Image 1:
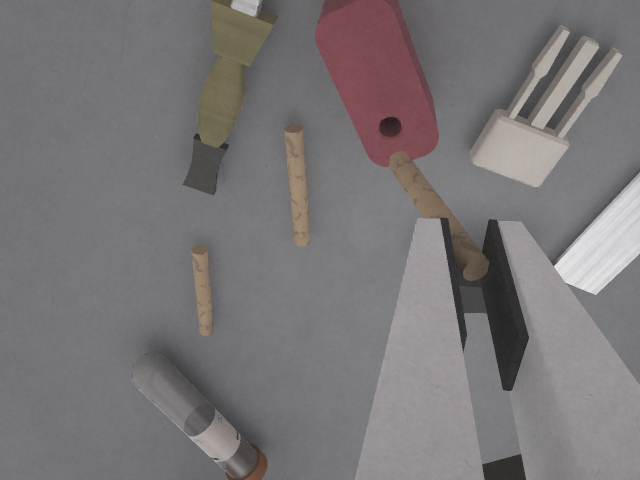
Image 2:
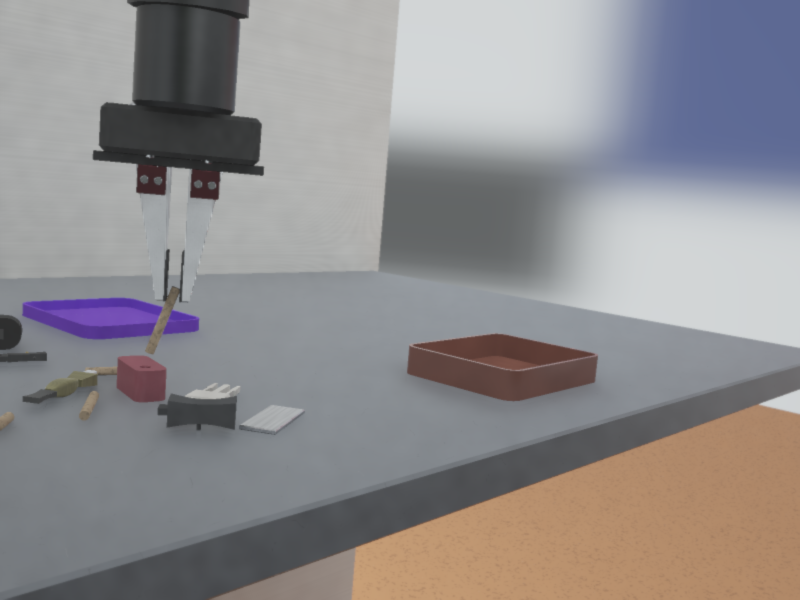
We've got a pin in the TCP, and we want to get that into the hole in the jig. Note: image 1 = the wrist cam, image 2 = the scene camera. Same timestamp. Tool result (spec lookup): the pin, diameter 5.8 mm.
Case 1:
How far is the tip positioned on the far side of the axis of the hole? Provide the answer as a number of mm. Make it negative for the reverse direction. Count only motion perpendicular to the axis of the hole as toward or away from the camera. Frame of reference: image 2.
-4

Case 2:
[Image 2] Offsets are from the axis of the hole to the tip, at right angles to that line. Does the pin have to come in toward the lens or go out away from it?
out
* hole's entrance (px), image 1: (390,128)
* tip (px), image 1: (398,161)
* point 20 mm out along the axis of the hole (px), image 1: (390,166)
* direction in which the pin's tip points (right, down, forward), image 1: [-0.25, -0.59, 0.77]
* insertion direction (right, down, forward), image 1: [0.08, -0.62, 0.78]
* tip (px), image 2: (149,352)
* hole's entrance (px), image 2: (145,366)
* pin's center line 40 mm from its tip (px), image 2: (173,294)
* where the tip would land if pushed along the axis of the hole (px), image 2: (148,368)
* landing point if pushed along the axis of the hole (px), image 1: (397,142)

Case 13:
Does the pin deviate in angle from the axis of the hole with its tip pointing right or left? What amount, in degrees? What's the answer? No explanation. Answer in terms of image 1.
left, 19°
